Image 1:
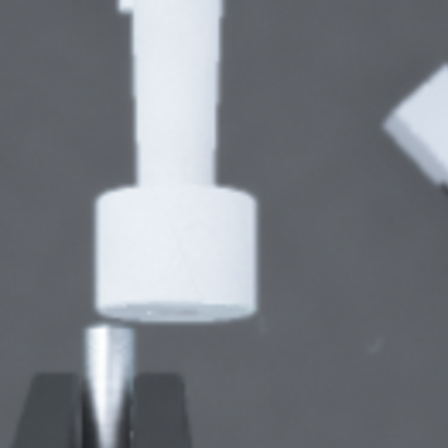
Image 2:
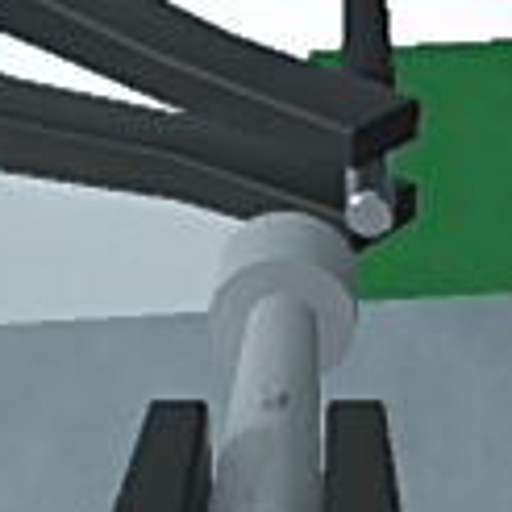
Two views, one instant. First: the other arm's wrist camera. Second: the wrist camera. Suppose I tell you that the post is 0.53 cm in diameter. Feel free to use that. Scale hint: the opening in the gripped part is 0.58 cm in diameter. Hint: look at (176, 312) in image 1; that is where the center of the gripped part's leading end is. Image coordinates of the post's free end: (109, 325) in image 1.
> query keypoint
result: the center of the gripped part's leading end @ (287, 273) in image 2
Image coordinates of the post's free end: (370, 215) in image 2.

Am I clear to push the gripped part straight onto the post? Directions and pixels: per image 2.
No. Shift the gripped part 8.8 mm right and 7.3 mm towards the camera. Then slide it straight on.
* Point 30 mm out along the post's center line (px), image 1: (111, 47)
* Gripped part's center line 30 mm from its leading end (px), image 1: (176, 13)
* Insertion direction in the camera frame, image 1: [0.00, 0.99, -0.12]
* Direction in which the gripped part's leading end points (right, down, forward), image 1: [0.00, 0.99, -0.12]
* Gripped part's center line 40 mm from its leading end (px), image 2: (267, 501)
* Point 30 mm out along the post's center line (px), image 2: (374, 366)
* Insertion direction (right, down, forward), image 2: [-0.02, -0.51, 0.86]
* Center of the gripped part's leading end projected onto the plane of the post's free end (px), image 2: (287, 272)
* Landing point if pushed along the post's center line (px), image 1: (176, 314)

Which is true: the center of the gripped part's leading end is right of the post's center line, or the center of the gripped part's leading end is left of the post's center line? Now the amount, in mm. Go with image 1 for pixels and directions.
Right, 6.7 mm

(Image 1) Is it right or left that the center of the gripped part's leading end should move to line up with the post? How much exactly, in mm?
Left, 6.7 mm
